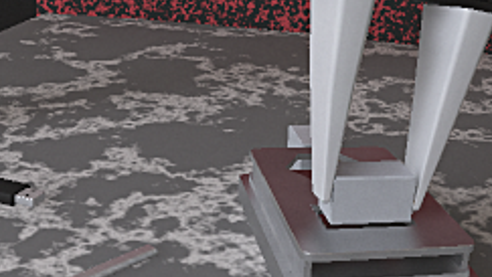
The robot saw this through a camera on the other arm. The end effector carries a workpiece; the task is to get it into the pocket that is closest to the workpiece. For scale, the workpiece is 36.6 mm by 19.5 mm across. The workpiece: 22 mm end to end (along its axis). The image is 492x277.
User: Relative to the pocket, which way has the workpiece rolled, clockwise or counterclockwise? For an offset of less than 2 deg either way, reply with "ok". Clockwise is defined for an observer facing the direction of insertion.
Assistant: ok

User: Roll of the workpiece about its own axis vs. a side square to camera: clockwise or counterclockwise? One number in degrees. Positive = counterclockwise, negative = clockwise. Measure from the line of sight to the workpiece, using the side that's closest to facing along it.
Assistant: +20

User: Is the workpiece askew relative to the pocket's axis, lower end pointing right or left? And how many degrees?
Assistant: 0 deg

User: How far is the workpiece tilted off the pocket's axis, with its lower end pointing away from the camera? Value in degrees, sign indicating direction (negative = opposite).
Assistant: 0

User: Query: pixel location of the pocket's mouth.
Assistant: [363, 215]

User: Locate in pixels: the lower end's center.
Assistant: [364, 215]

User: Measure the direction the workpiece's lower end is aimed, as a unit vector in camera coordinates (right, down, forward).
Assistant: [-0.09, 0.92, 0.37]

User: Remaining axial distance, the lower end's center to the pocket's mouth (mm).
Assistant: 0.2 mm

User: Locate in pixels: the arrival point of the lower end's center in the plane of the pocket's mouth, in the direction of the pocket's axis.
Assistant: [364, 215]

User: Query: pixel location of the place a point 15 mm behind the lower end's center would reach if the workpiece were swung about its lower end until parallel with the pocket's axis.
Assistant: [367, 183]
